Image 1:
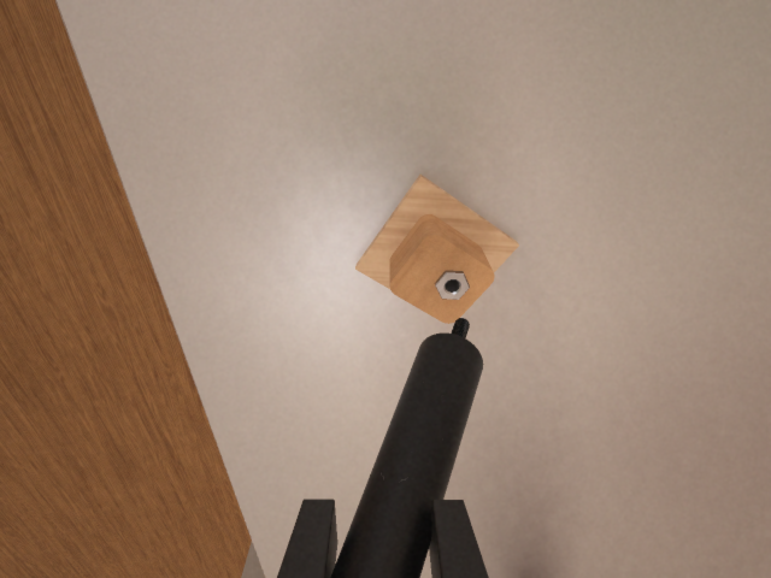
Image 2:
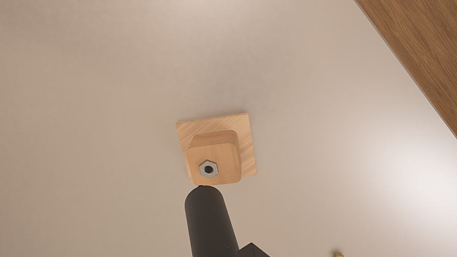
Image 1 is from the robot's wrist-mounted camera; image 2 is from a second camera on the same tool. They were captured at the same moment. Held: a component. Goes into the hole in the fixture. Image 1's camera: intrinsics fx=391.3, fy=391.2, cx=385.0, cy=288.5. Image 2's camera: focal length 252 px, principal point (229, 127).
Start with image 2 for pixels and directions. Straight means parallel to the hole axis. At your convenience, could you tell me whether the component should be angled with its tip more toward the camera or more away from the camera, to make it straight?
Toward
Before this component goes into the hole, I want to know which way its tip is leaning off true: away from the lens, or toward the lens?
Away from the lens
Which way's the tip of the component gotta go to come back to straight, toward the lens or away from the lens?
Toward
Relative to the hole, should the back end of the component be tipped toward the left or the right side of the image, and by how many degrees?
Toward the left side, 11 degrees
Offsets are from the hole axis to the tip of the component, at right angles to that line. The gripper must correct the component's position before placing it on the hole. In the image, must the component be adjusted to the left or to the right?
To the right
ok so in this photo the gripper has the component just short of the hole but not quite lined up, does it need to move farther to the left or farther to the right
farther to the right
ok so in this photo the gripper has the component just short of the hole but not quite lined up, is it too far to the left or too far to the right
too far to the left
